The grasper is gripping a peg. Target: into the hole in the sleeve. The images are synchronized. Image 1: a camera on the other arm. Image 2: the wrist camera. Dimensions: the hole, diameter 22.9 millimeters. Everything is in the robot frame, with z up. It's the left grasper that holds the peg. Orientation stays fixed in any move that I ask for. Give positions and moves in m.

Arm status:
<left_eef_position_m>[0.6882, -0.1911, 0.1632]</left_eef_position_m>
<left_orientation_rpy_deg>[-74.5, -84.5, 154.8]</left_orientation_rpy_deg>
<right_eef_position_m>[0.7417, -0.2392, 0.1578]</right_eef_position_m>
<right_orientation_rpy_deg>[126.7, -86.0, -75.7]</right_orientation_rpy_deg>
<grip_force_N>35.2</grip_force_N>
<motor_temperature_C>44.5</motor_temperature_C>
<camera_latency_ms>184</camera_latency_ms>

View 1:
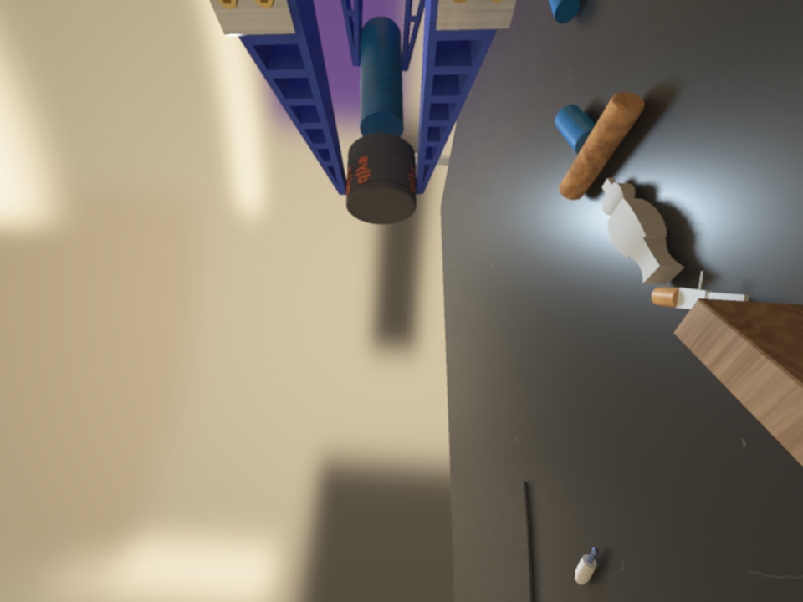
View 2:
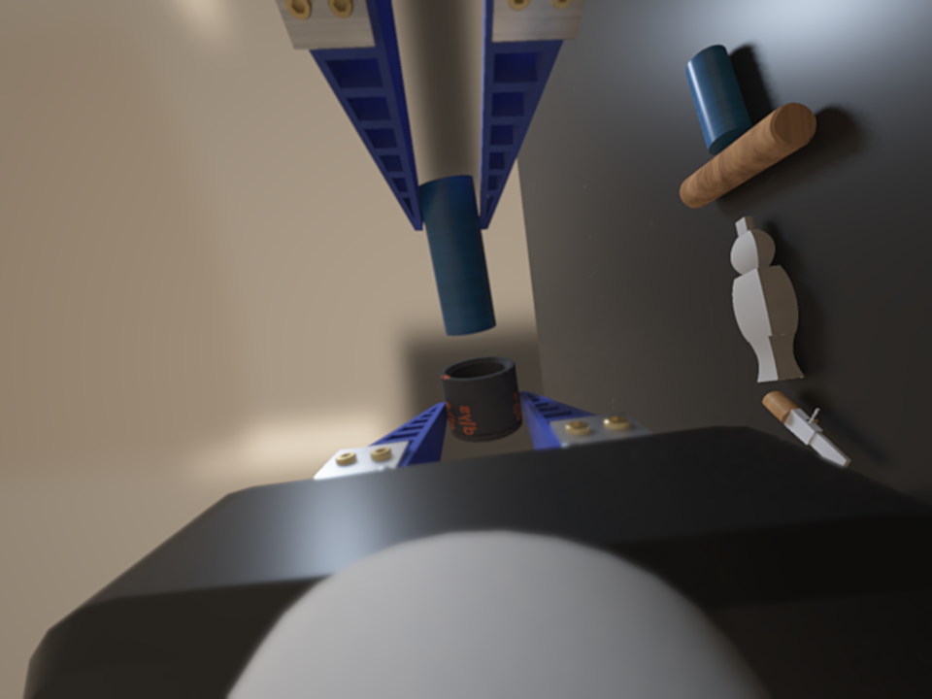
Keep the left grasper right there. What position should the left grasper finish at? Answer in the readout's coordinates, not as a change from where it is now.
[0.6882, -0.1911, 0.1632]
